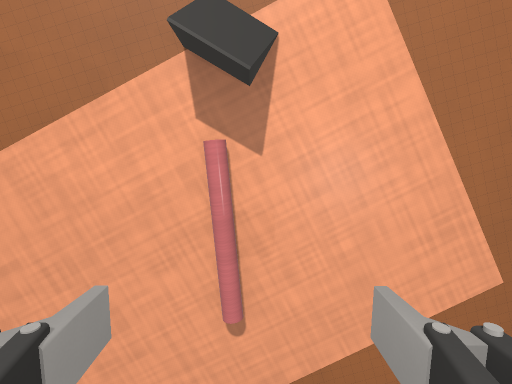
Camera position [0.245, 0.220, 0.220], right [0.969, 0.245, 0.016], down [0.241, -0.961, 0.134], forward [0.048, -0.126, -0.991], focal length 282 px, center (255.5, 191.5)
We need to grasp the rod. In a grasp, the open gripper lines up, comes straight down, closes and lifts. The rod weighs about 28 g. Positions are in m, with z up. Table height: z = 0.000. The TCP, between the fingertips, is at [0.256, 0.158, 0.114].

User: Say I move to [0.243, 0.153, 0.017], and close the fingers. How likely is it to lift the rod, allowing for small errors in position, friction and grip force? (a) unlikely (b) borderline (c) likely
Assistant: a

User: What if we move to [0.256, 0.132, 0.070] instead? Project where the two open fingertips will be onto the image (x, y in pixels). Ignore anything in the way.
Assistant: [140, 310] and [326, 310]

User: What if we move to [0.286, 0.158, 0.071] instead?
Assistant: [201, 280] and [389, 281]

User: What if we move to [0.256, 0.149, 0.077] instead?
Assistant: [141, 289] and [338, 289]

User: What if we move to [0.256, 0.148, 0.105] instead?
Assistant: [115, 323] and [356, 323]

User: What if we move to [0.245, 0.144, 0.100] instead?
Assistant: [95, 319] and [327, 319]

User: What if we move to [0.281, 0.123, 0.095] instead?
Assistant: [167, 367] and [382, 366]
